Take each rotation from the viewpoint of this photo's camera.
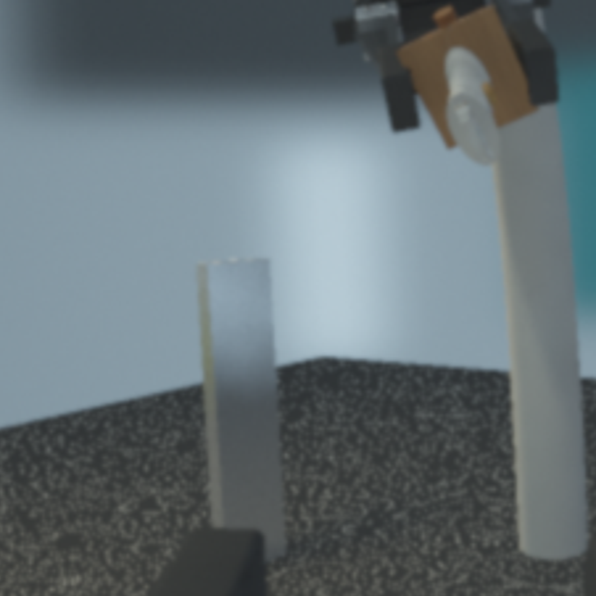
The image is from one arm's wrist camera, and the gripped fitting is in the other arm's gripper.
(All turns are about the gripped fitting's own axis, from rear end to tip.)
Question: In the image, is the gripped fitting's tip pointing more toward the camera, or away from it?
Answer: Toward

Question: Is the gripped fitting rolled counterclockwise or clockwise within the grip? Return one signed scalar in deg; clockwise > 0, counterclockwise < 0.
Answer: -17
